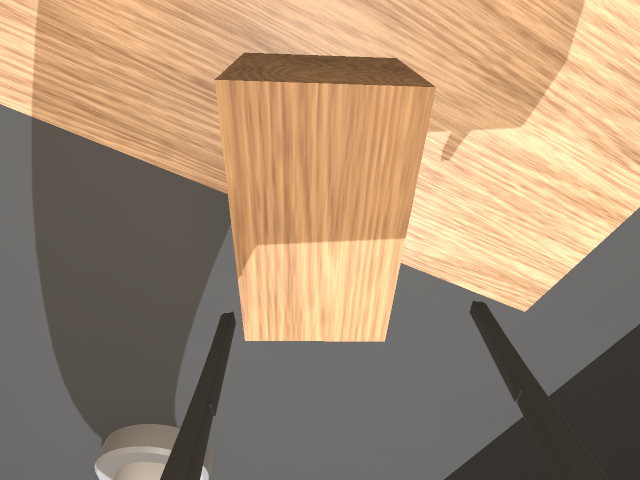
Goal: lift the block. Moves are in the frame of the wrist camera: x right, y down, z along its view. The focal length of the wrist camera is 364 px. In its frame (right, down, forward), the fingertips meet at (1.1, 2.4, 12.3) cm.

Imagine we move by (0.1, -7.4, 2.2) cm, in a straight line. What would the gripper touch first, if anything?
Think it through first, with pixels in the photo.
Path of the gripper's tip: (352, 311) to (350, 114)
Height above the table: 7.3 cm to 1.3 cm
After 2.4 cm, a finger hits the block at (240, 255).
Answer: The block
